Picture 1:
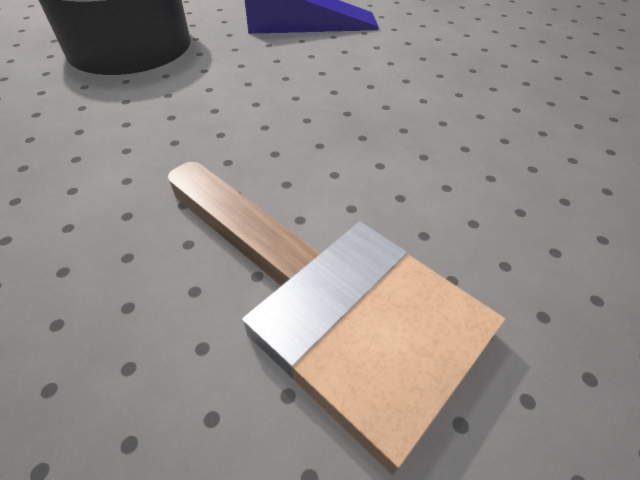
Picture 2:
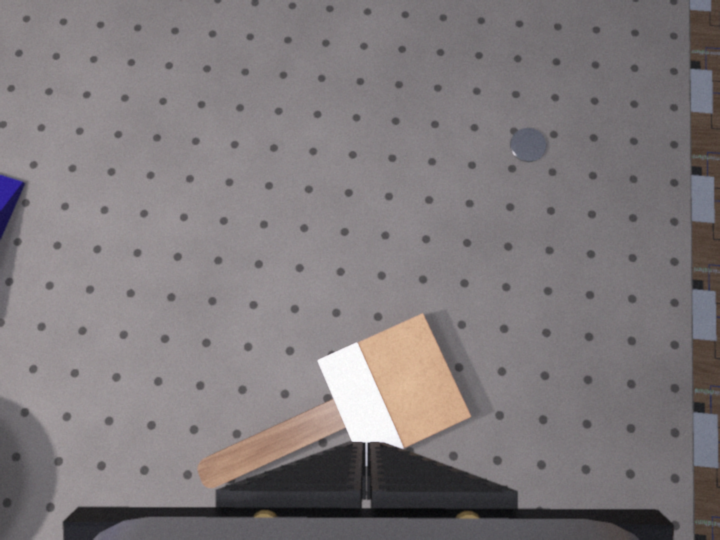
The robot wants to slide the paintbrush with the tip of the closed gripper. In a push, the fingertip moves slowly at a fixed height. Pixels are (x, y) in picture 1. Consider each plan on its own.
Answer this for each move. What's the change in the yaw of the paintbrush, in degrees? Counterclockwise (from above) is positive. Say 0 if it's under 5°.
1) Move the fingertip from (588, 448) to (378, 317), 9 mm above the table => 0
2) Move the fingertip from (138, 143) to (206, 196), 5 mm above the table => 0
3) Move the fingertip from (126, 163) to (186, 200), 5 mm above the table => 0
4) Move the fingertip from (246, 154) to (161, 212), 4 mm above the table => 20
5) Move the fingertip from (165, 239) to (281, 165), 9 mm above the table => -29
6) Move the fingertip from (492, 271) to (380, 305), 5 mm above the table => -16
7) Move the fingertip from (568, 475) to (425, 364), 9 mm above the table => 0
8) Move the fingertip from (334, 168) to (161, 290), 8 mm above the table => 41
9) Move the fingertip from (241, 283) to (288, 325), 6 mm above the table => 11
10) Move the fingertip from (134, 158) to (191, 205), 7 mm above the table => 0
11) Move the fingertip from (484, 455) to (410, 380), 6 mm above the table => 0
